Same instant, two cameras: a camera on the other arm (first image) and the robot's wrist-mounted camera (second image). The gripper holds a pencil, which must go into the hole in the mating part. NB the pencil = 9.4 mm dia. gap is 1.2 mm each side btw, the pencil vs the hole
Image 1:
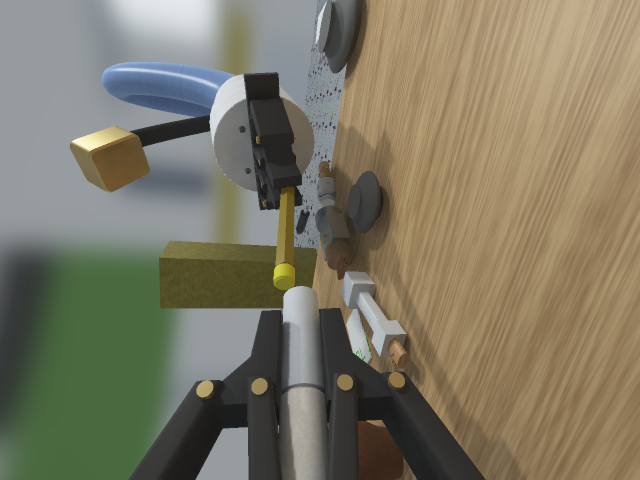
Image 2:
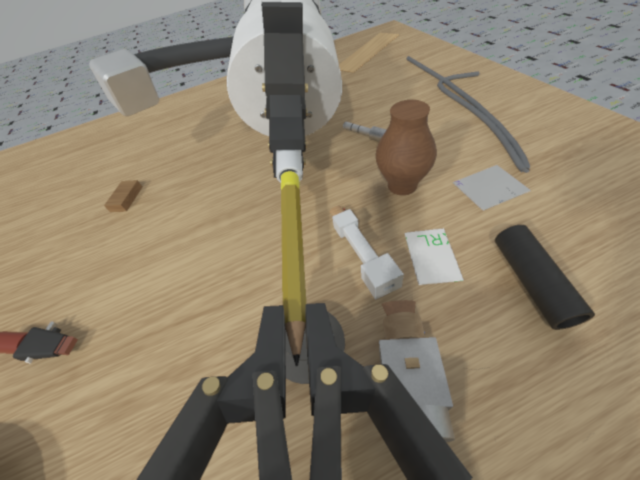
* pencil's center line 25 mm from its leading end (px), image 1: (285, 245)
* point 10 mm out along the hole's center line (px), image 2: (290, 190)
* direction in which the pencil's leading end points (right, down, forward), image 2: [-0.07, -0.83, 0.56]
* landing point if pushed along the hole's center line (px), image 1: (283, 297)
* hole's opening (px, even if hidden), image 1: (300, 296)
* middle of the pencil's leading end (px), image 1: (284, 284)
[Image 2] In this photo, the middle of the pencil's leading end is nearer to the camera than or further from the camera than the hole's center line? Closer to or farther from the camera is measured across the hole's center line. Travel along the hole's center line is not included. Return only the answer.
nearer
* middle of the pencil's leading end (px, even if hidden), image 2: (289, 176)
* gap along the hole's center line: 7.1 mm
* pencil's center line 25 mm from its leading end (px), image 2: (291, 215)
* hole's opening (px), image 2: (289, 176)
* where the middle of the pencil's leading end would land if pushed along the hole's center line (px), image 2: (289, 167)
